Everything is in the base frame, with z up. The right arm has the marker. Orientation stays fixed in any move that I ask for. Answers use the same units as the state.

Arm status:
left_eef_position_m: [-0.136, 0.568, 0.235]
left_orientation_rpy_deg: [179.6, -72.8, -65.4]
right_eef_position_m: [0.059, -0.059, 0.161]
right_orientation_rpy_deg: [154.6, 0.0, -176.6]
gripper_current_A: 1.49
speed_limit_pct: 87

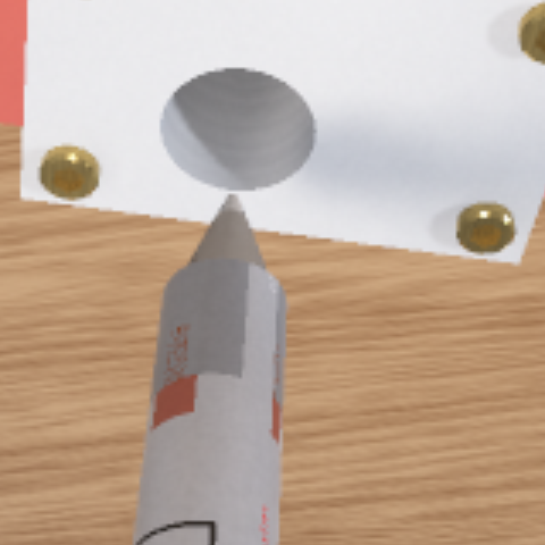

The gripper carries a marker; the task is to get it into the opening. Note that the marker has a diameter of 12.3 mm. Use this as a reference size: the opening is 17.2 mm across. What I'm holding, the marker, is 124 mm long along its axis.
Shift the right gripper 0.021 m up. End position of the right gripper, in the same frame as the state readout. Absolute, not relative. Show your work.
Now at [0.059, -0.059, 0.161]
Move by [0.000, 0.000, 0.021]
x: 0.059 + 0.000 = 0.059
y: -0.059 + 0.000 = -0.059
z: 0.161 + 0.021 = 0.182
So: [0.059, -0.059, 0.182]

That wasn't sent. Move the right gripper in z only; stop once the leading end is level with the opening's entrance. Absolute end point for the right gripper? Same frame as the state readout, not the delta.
[0.059, -0.059, 0.151]
